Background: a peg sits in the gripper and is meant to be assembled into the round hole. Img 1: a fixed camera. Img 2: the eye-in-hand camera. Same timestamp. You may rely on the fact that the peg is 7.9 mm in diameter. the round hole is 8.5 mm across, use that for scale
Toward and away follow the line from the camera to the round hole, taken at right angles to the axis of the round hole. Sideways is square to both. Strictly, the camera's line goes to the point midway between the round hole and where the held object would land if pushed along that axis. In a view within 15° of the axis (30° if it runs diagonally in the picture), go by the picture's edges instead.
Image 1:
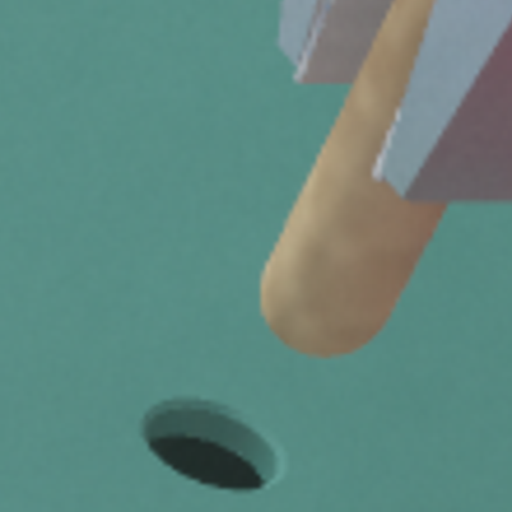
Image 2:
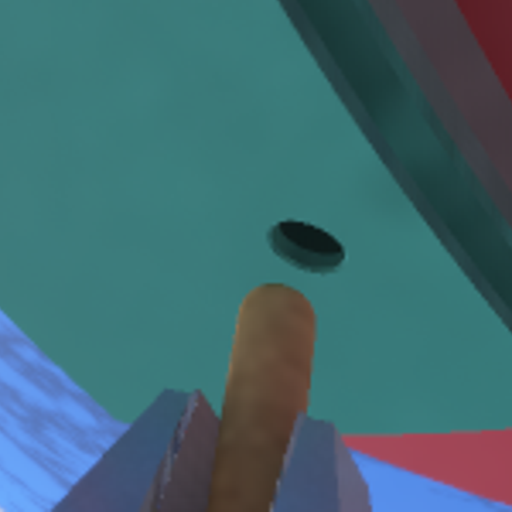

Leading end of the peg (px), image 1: (304, 337)
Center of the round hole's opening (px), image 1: (214, 443)
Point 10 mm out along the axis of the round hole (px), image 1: (267, 313)
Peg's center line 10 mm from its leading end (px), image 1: (365, 216)
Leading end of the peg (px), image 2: (282, 290)
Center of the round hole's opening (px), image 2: (306, 248)
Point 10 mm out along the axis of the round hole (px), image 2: (281, 317)
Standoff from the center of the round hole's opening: 8.4 mm
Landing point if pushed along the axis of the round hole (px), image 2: (303, 231)
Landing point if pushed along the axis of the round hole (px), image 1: (258, 446)

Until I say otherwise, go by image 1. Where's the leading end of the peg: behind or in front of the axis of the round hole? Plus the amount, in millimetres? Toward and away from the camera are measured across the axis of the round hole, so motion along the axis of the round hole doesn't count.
Behind, 1.5 mm

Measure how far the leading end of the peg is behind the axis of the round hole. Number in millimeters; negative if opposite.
1.5

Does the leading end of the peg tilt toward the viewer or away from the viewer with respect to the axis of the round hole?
Away

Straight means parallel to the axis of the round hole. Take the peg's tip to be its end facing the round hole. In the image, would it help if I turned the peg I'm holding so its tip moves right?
Yes

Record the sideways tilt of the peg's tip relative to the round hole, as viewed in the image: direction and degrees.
Left, 3°
